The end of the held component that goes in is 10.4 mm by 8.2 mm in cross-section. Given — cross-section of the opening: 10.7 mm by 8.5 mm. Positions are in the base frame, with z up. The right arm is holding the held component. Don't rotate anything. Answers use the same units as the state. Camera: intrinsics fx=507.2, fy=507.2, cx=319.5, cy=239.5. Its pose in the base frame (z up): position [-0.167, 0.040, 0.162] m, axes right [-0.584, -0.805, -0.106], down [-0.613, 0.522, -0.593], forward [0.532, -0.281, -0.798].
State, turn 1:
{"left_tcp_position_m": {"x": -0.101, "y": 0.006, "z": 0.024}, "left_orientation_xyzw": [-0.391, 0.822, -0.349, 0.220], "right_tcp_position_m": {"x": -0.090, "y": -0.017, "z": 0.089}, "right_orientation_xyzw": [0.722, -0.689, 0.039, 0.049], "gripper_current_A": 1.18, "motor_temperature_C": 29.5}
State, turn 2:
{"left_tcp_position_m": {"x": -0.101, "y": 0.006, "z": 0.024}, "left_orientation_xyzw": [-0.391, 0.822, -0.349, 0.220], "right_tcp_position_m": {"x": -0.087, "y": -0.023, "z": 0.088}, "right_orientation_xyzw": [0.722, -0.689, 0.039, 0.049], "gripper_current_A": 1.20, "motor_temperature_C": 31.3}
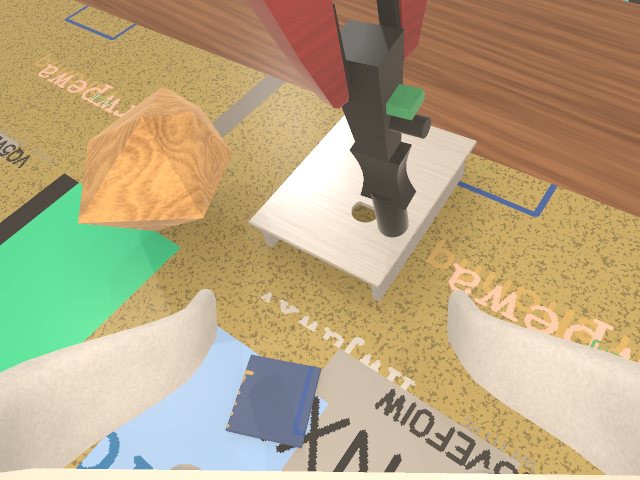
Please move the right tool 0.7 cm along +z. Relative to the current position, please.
{"x": 0.000, "y": 0.000, "z": 0.007}
